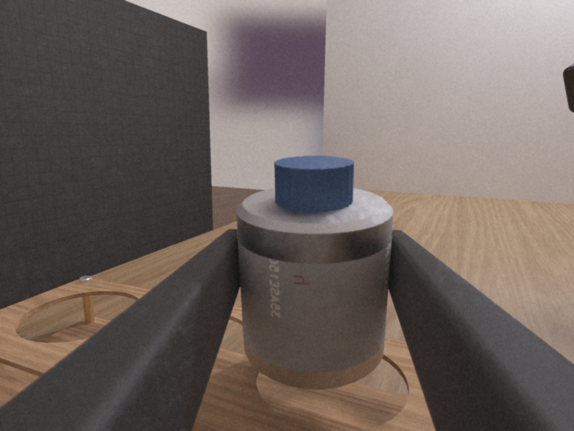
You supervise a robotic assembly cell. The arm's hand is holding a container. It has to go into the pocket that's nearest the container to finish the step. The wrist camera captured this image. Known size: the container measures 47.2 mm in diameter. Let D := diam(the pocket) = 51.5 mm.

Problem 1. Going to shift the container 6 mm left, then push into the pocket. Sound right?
No. That move goes the wrong way. Swing the container's upper end 5° to the far side, pivoting on its leading end. Shift the container 6 mm right. Then slide it straight in.
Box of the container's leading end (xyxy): [250, 311, 377, 389]
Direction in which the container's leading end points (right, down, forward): [0.02, 0.95, 0.30]
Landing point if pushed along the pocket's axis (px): (312, 372)
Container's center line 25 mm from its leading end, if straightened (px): (314, 275)
